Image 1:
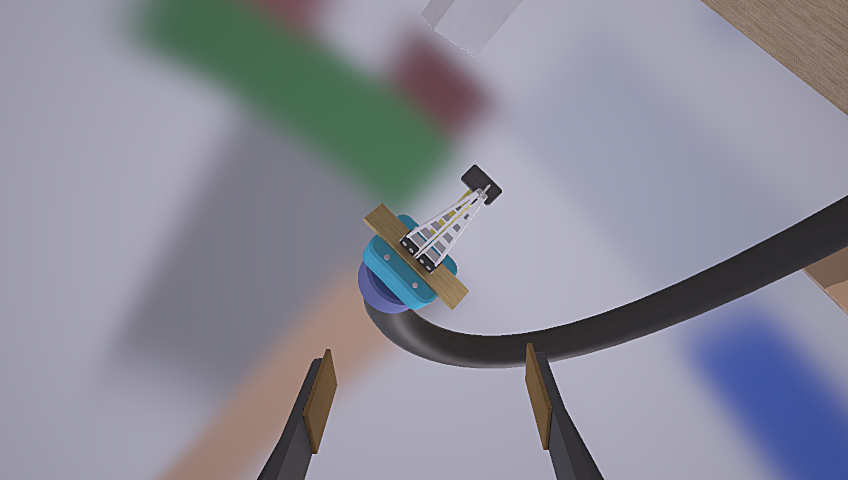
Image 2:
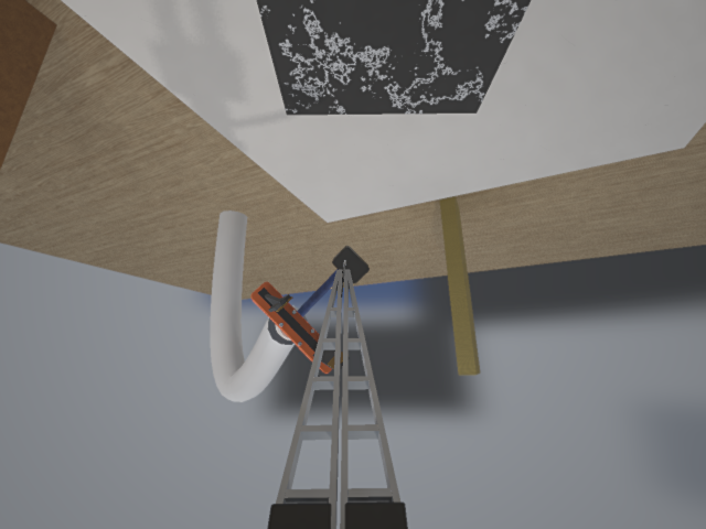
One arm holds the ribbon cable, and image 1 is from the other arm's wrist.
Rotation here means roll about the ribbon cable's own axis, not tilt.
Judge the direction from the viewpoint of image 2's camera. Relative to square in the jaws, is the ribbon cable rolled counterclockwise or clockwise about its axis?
clockwise
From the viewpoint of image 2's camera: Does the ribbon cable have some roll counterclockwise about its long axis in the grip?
no
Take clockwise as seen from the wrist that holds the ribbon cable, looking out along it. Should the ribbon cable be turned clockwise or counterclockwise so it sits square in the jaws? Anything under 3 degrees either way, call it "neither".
counterclockwise
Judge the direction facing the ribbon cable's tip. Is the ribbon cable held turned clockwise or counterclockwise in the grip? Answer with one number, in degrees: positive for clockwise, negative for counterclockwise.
-6.8
